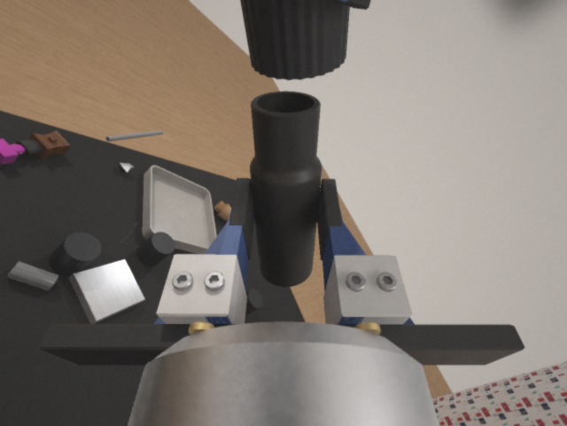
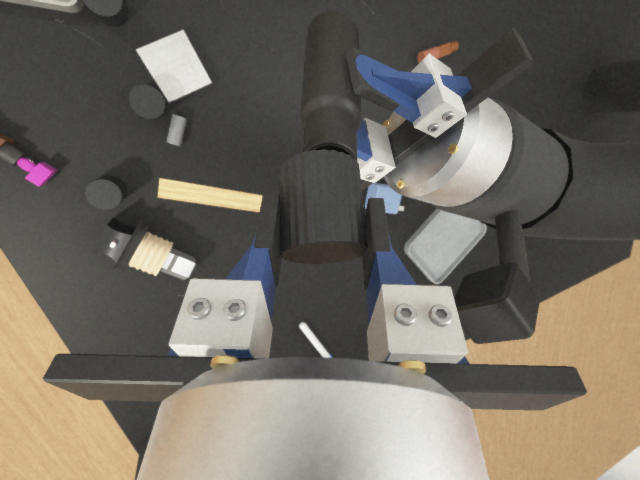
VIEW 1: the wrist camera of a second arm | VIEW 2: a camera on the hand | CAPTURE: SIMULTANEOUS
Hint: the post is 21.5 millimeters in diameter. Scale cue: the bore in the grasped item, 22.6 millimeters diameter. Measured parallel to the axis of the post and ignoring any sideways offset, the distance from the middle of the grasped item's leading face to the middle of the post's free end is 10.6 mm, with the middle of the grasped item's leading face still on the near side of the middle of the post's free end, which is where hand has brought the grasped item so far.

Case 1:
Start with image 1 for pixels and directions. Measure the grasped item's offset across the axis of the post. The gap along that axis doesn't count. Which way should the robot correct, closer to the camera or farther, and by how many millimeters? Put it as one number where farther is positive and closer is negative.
-6.8 mm

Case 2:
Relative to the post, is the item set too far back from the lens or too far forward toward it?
Too far back from the lens, 6.8 mm.

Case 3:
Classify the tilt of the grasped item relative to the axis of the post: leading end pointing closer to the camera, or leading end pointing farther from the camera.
farther

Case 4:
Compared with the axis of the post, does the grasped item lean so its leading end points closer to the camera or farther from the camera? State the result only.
farther

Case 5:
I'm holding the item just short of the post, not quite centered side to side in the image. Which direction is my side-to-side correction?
Leftward.

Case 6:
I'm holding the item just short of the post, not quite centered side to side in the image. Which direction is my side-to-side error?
Rightward.

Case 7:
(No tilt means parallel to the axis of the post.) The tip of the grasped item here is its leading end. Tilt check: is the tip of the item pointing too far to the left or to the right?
right

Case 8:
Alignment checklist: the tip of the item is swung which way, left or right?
right

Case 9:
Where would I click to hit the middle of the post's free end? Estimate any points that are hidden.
(285, 101)

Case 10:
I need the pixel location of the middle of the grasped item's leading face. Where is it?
(297, 58)

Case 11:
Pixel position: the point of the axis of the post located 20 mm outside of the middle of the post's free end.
(285, 23)

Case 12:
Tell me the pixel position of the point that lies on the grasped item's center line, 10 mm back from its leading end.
(296, 19)

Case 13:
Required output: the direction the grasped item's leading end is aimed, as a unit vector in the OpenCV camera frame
[0.07, 0.64, 0.76]

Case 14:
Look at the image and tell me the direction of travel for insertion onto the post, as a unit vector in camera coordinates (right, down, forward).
[-0.01, 0.76, 0.65]

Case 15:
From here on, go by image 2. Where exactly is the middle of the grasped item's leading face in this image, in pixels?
(319, 172)

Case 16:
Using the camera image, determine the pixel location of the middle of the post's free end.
(329, 162)

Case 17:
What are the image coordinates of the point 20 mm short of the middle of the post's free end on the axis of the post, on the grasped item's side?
(328, 205)

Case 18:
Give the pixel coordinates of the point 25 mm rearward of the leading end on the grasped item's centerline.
(323, 239)

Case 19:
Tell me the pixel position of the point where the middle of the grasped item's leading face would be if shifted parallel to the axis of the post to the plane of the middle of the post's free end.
(320, 149)

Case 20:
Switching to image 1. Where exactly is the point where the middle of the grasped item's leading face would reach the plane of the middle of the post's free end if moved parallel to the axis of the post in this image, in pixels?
(297, 94)

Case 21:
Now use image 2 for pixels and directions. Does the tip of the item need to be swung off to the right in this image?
Yes.
